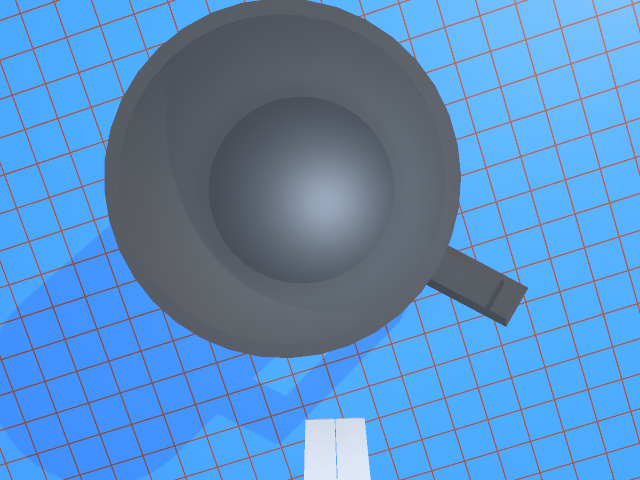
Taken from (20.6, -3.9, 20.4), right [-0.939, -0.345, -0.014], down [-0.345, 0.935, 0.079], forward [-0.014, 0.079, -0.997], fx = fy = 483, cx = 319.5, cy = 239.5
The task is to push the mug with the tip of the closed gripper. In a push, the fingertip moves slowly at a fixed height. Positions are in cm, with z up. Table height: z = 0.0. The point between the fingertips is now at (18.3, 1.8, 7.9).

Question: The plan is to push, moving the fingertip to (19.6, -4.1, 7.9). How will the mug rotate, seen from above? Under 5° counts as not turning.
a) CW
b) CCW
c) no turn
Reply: b

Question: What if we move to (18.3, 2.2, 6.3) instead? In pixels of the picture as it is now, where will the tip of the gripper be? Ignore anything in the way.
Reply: (330, 417)

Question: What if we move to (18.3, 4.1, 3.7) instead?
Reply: (311, 433)

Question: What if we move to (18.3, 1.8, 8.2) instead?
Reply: (335, 438)

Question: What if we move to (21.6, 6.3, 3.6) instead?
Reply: (203, 456)

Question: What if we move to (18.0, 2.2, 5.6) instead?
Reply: (337, 410)

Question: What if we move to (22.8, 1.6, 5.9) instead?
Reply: (197, 343)

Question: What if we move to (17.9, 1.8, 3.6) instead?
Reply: (343, 379)

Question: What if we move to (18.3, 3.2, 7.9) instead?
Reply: (317, 479)
